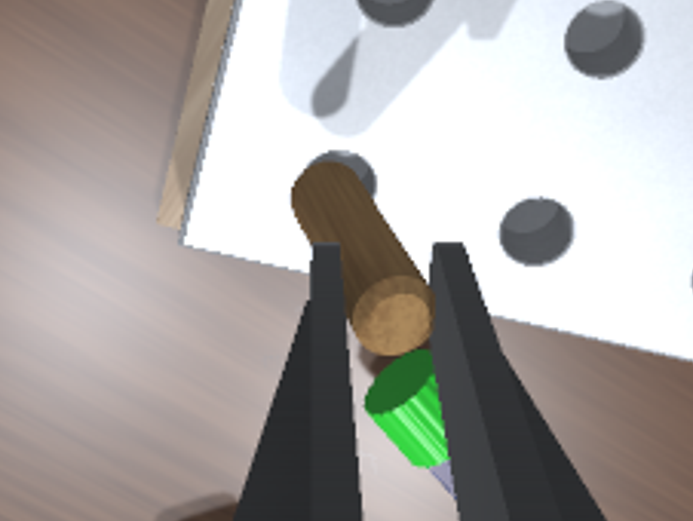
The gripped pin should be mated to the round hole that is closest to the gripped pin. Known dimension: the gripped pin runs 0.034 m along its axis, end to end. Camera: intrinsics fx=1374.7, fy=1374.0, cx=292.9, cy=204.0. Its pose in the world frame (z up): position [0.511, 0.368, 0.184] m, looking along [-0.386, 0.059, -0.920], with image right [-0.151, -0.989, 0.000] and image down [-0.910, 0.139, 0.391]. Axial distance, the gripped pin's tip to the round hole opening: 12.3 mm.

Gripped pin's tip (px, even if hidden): (323, 191)
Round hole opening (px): (338, 185)
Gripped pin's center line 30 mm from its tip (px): (389, 305)
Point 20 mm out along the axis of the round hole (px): (344, 250)
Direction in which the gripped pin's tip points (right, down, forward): [-0.20, -0.39, 0.90]
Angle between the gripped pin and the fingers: 12°
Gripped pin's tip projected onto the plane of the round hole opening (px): (321, 155)
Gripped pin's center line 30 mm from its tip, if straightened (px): (329, 304)
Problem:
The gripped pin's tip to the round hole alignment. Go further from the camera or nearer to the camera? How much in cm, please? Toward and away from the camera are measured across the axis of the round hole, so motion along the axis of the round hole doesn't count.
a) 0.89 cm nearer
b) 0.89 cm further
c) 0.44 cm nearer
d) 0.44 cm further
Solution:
d
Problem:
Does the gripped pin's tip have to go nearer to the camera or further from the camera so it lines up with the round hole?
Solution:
Further
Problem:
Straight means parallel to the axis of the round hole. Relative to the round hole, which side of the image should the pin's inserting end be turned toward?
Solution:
Right
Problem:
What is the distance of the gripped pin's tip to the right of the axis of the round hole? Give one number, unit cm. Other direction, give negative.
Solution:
-0.19
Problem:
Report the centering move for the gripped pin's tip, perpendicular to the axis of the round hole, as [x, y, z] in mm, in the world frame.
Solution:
[-4.6, -1.6, 0.0]
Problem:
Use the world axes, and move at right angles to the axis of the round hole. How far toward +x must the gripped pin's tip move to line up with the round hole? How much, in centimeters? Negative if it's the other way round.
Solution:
-0.46
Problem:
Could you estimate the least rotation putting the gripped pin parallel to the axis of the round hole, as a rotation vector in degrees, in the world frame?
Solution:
[-12, 3, 0]
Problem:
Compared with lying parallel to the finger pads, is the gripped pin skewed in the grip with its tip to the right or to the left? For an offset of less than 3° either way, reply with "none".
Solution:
Left
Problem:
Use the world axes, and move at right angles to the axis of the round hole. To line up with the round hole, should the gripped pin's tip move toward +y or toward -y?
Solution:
-y
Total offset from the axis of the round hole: 0.48 cm
